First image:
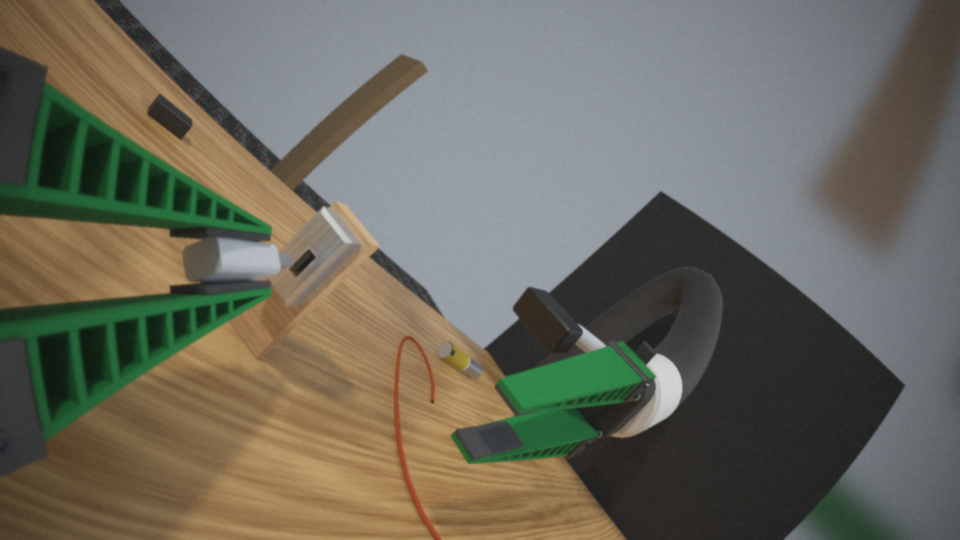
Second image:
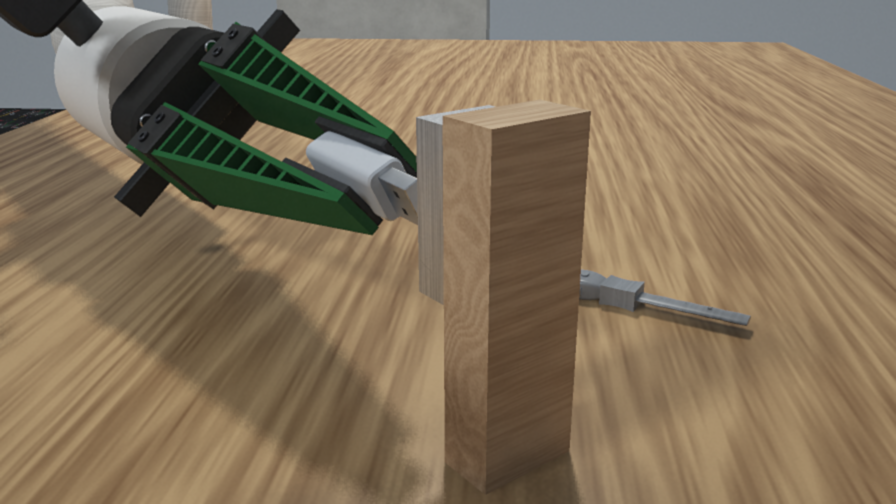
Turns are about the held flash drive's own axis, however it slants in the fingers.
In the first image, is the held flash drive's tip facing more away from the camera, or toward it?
away
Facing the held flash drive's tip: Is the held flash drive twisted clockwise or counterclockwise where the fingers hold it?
clockwise
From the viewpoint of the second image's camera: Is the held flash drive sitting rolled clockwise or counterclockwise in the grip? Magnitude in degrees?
15.1 degrees clockwise
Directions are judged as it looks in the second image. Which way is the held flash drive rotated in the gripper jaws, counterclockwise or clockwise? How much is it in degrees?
15.1 degrees clockwise
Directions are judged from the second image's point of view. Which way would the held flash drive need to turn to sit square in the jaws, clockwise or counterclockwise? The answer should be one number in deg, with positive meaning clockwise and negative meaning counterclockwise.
-15.1
